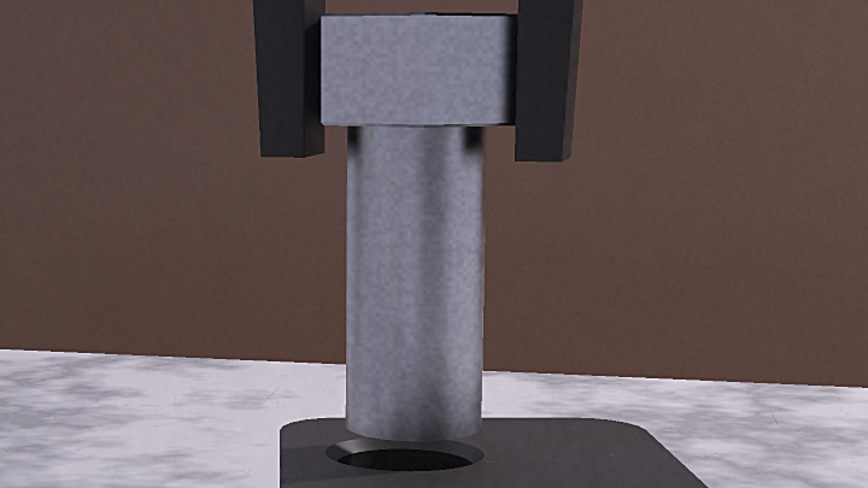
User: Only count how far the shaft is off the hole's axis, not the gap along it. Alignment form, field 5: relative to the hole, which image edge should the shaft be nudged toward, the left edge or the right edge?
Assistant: Left edge

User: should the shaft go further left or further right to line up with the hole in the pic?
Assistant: further left
